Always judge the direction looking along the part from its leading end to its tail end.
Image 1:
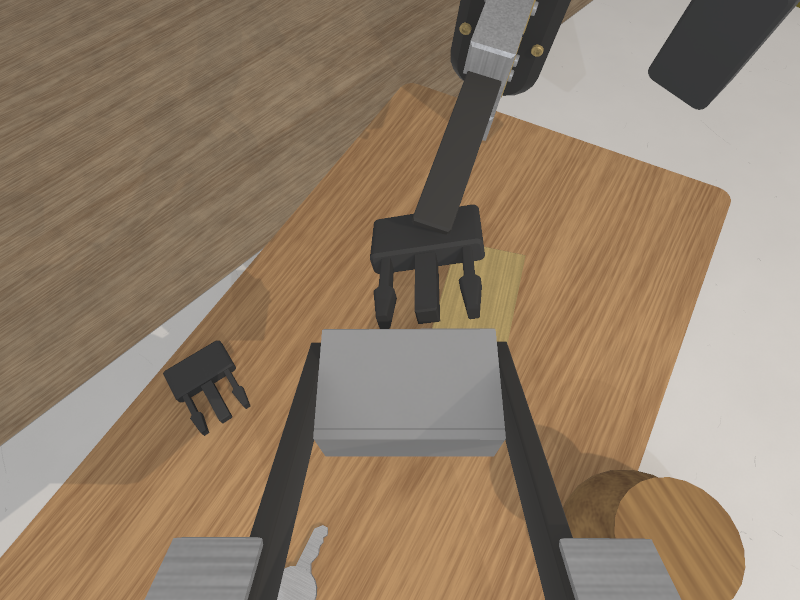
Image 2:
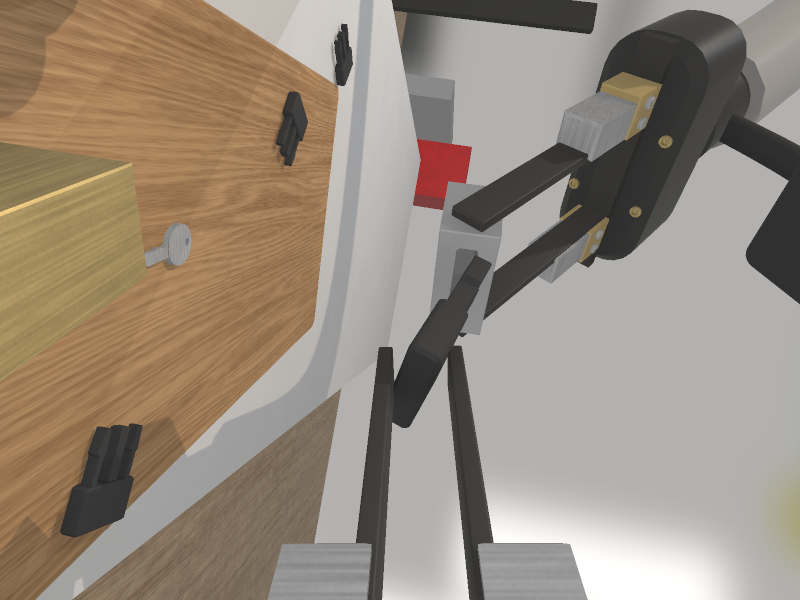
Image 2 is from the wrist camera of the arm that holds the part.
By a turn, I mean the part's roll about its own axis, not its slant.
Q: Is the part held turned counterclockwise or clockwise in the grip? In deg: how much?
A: 17 degrees counterclockwise
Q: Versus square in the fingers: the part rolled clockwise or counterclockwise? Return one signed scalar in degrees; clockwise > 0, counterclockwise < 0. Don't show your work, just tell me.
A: -17
